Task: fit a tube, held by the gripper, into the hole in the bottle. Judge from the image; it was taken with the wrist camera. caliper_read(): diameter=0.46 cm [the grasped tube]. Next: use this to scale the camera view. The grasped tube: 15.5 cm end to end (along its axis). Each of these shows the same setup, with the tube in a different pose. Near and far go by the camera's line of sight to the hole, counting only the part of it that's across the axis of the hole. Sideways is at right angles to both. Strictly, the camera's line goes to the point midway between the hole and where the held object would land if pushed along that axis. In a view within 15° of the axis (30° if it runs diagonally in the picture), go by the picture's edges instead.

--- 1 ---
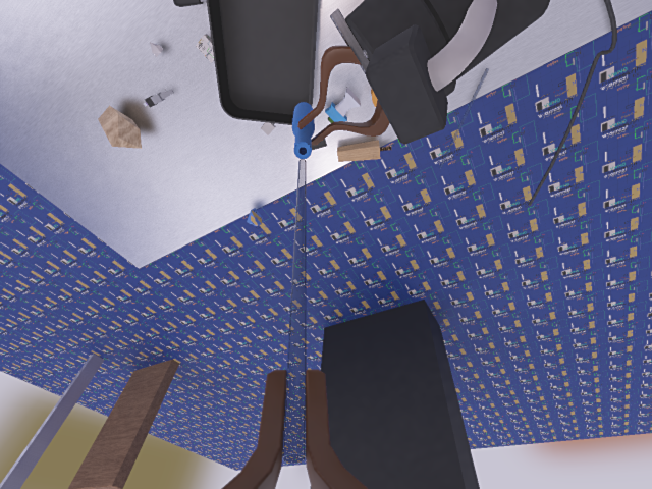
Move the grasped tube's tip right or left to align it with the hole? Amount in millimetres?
0.0 mm
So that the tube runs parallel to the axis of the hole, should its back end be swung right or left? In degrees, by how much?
0°
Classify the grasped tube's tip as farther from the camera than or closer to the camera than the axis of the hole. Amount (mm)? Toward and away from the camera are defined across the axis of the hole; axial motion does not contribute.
0.0 mm

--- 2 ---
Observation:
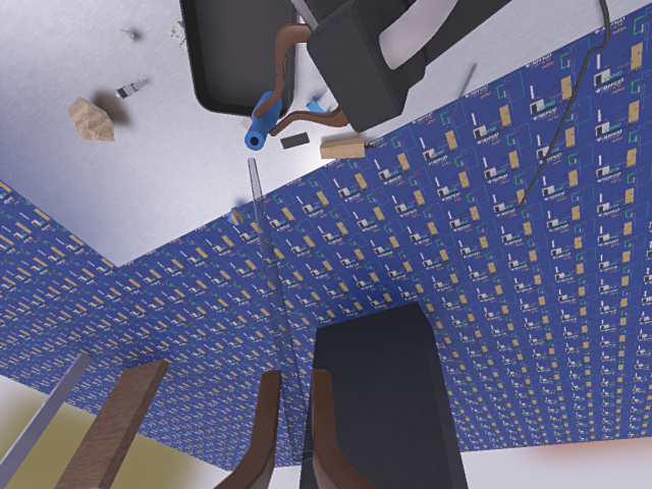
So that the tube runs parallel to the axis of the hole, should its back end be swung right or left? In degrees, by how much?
Left, 11°
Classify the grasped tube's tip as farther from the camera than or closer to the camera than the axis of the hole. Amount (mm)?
Farther, 9.4 mm

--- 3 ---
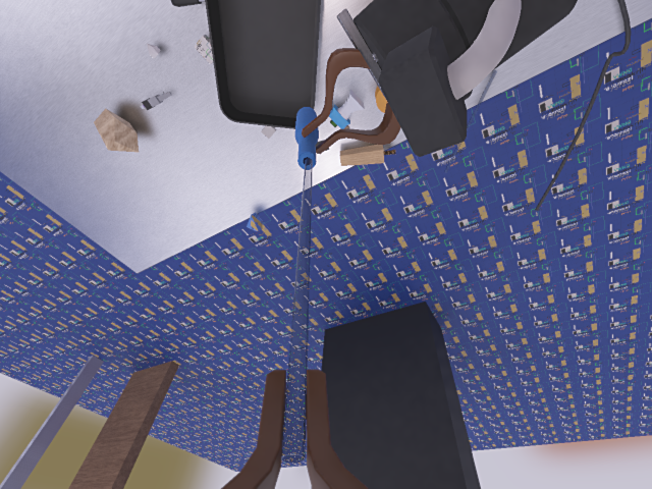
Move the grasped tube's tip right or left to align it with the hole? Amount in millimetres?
Left, 1.0 mm
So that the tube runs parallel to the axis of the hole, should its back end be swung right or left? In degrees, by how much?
Right, 1°
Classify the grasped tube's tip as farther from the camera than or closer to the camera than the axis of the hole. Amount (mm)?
Closer, 0.9 mm

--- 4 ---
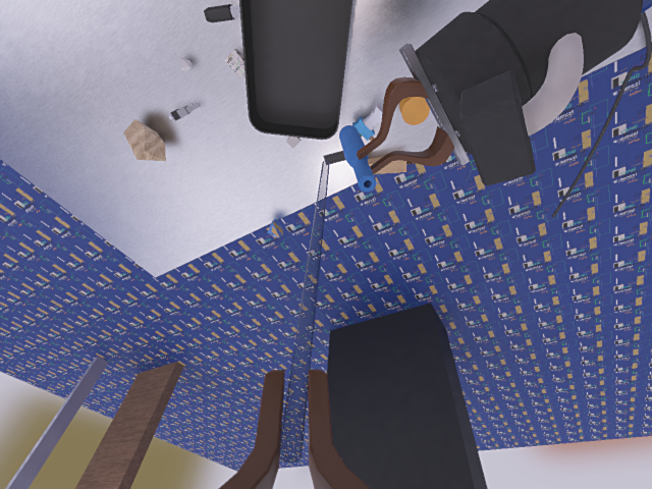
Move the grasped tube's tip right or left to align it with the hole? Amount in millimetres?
Right, 21.4 mm
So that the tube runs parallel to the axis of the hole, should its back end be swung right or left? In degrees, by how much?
Right, 5°
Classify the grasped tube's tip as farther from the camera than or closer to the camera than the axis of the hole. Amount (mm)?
Closer, 23.1 mm

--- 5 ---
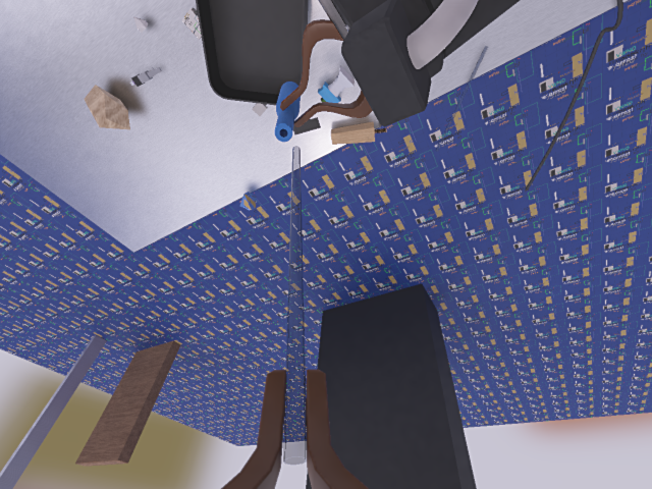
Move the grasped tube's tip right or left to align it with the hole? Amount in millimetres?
Left, 8.8 mm
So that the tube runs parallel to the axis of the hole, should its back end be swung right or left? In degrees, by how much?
Left, 1°
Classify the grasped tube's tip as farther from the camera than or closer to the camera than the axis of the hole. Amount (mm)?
Farther, 1.0 mm

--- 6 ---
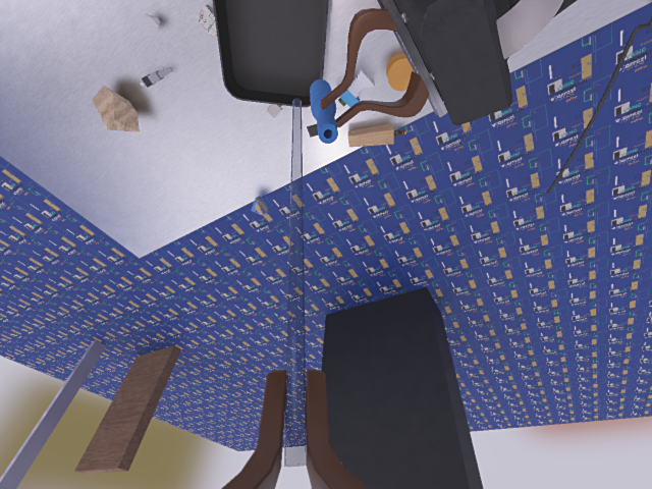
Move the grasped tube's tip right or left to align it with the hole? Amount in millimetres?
Right, 15.7 mm
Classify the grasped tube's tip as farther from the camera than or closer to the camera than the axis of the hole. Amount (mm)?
Closer, 18.3 mm

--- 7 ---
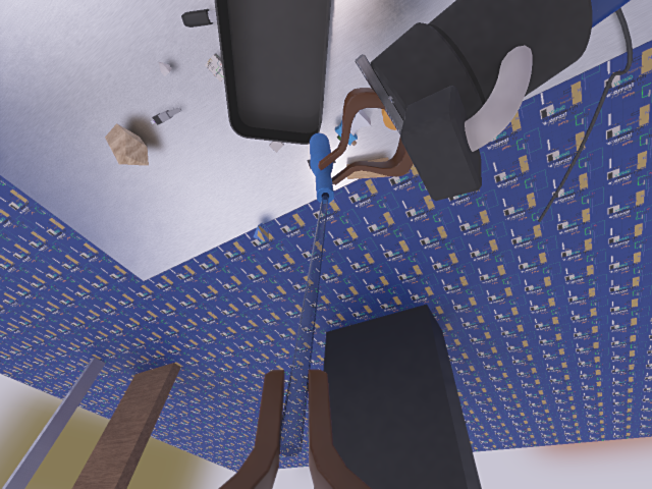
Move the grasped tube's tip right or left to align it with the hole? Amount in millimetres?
Right, 0.3 mm
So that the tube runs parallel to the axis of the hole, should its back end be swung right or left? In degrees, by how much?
Right, 4°
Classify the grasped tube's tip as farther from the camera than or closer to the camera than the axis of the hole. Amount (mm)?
Farther, 1.6 mm

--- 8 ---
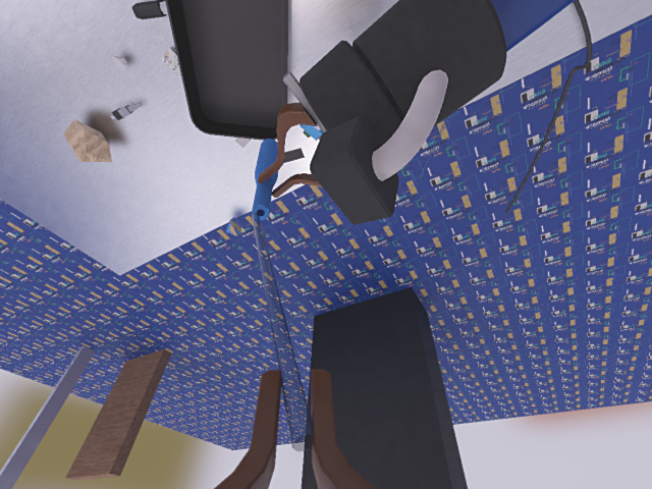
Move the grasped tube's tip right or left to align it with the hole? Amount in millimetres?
Right, 2.9 mm
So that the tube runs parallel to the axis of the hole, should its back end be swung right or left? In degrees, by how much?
Left, 6°
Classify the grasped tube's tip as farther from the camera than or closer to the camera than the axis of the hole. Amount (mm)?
Farther, 1.1 mm
